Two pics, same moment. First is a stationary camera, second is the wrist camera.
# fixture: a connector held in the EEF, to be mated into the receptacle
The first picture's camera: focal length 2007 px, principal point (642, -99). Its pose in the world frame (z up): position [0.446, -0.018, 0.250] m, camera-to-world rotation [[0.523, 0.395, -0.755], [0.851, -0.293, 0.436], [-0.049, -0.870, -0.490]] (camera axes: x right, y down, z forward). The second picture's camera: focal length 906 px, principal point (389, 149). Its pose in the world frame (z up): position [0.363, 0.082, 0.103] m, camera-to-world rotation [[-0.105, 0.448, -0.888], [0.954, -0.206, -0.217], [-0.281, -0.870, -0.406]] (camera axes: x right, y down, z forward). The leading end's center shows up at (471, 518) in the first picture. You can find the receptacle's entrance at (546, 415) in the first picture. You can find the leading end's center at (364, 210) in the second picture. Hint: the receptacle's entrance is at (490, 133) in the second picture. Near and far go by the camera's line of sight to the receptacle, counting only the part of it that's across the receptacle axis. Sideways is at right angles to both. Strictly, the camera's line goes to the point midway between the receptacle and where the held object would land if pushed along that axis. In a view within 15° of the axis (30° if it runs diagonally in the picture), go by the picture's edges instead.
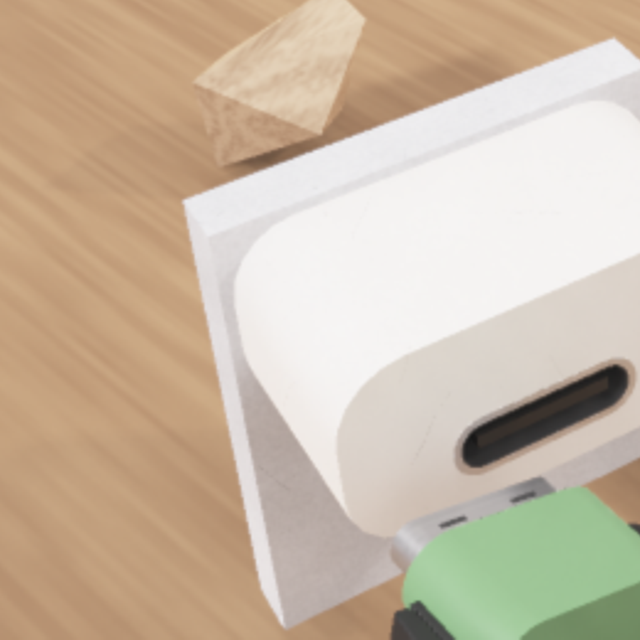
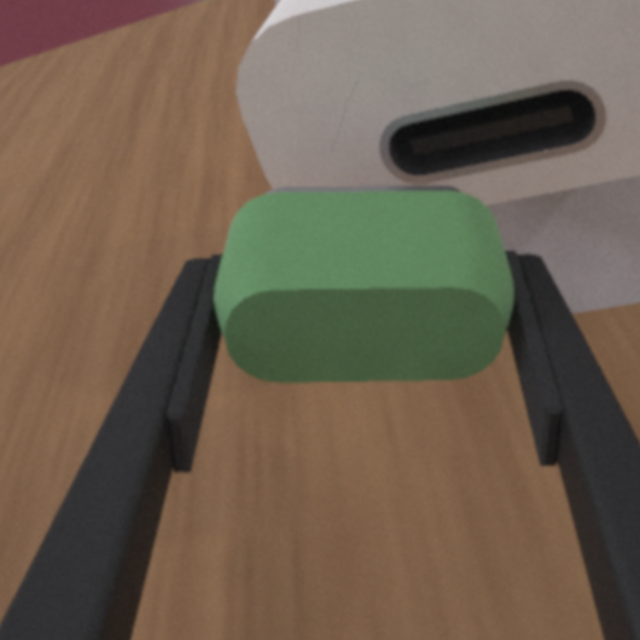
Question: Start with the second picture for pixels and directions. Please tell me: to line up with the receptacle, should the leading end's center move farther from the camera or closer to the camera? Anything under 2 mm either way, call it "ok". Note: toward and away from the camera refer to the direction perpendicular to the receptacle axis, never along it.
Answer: closer

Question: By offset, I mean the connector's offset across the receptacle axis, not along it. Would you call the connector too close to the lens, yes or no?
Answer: No

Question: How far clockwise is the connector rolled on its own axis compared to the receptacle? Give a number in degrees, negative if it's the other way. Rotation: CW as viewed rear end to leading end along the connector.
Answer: 17

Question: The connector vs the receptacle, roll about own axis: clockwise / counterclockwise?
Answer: clockwise

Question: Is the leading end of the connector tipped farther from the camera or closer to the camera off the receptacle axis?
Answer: farther

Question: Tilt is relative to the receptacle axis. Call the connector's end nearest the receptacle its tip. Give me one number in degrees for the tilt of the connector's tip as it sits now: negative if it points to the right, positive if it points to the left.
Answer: +8°

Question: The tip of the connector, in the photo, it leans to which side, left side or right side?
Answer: left
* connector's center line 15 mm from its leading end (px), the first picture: (540, 586)
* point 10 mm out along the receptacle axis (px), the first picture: (583, 460)
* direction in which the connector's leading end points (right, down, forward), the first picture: [-0.64, -0.36, 0.68]
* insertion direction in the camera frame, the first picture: [-0.52, -0.40, 0.75]
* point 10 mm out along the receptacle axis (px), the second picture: (489, 171)
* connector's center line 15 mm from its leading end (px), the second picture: (364, 278)
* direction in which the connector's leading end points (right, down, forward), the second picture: [-0.03, -0.42, 0.91]
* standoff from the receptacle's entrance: 8 mm
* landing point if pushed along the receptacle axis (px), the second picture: (372, 177)
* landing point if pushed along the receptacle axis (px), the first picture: (442, 479)

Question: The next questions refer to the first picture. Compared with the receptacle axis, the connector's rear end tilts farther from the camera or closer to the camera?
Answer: farther

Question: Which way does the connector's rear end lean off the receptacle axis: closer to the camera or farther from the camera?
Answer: farther

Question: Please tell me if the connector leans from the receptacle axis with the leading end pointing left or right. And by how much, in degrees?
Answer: 7° left
